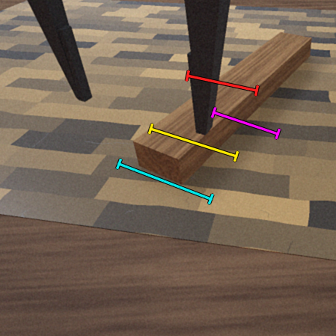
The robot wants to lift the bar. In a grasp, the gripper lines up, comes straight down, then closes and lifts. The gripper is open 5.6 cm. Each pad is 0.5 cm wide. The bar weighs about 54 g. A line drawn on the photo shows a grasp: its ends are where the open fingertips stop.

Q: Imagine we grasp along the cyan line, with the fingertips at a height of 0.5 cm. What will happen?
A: The fingers miss it, and close on air.
